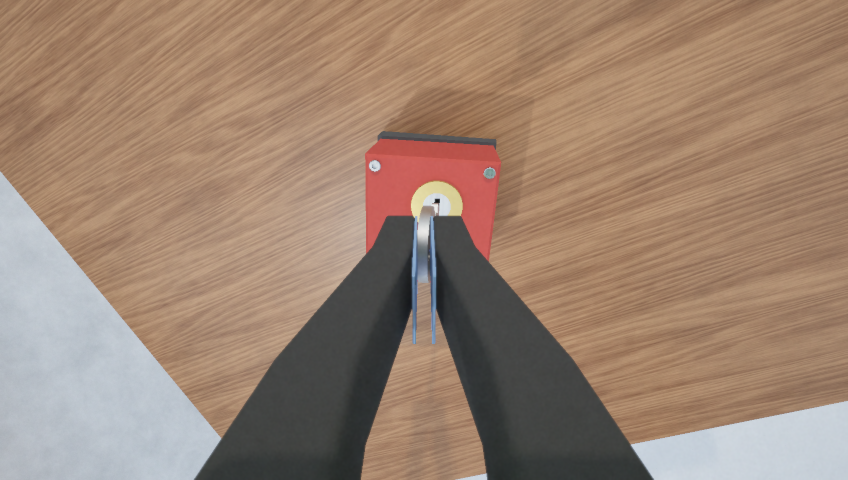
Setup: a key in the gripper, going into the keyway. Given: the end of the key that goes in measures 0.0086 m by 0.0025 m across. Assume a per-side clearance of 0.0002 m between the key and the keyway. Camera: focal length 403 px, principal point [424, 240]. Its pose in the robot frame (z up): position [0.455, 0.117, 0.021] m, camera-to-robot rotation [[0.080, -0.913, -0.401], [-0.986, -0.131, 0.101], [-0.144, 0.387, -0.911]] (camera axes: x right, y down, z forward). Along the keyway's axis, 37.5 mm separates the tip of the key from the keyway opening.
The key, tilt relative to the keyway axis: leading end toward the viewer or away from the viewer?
Toward
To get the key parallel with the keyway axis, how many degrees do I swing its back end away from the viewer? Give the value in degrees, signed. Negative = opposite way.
-2
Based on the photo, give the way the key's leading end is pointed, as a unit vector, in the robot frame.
[0.03, 0.03, -1.00]
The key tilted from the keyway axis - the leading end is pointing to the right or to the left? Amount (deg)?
3 degrees right
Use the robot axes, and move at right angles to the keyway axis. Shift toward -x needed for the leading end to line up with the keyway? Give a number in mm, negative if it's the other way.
12
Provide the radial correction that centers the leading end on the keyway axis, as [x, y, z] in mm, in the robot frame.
[-12.0, 0.3, 0.1]
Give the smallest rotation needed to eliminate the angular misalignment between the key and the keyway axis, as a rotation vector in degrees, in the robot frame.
[3, 2, 0]
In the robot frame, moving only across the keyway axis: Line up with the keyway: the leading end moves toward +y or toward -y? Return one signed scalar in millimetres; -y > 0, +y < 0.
0
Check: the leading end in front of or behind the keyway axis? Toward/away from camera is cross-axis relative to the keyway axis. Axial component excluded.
In front
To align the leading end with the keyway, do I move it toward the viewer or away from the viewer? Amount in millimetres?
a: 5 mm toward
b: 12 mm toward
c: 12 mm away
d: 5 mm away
c
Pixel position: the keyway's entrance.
[436, 206]
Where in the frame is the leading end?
[436, 208]
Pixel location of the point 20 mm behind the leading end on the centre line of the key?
[431, 226]
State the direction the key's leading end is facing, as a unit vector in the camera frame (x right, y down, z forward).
[0.12, -0.42, 0.90]
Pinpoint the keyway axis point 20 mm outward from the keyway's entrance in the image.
[435, 219]
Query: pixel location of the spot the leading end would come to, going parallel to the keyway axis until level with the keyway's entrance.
[439, 184]
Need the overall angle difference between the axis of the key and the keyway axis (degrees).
3
